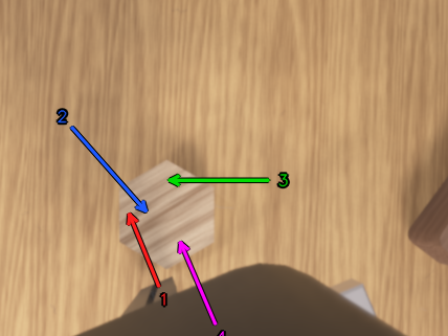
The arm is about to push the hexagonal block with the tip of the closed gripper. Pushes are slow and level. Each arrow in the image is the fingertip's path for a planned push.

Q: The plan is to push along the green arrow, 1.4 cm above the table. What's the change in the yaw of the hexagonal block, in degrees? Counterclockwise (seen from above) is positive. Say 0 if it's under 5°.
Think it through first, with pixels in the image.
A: The push goes from [268, 180] to [170, 180].
In the image, it goes mostly left.
The center of mass is at [167, 213].
The push's line passes above the center of mass.
Pushing left, above the center of mass, turns it counterclockwise.
Answer: 37
